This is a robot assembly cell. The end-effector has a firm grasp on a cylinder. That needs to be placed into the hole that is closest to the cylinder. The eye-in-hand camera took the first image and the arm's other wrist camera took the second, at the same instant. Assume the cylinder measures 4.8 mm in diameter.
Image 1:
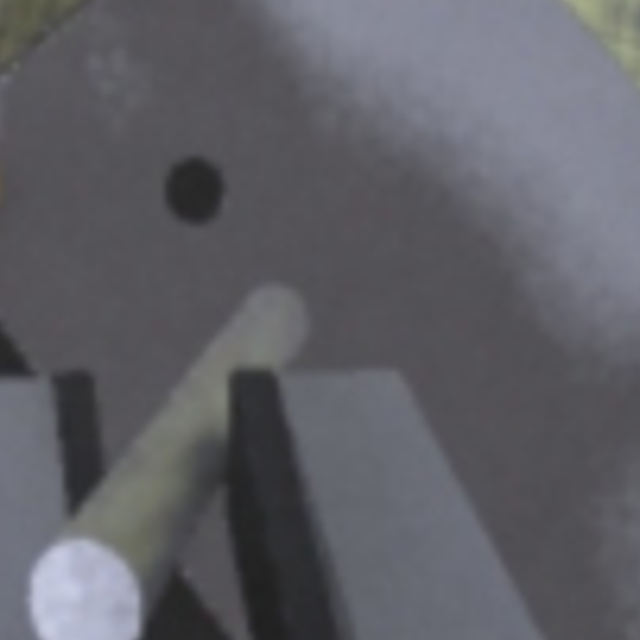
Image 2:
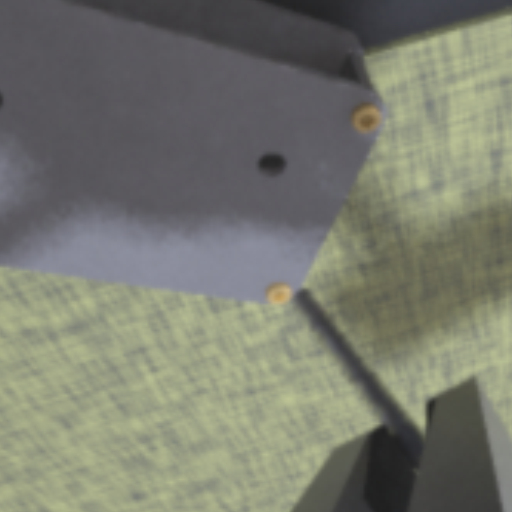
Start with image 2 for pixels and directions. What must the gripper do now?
Swing the cylinder's back end 16° left and 7° farther from the camera, pivoting on its tip. Shift the cylinder 1.4 mm right and 4.9 mm farther from the camera. Then slide it straight in.

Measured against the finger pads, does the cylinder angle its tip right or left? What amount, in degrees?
Left, 17°
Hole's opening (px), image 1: (196, 191)
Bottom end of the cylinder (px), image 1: (275, 319)
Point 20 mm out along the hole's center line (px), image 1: (227, 213)
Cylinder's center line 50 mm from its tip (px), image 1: (159, 492)
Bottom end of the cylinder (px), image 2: (301, 299)
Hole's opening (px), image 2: (271, 164)
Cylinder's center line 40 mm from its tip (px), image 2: (409, 437)
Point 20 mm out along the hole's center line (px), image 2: (289, 228)
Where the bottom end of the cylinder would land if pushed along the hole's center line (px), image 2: (260, 148)
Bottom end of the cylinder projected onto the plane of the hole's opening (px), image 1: (194, 246)
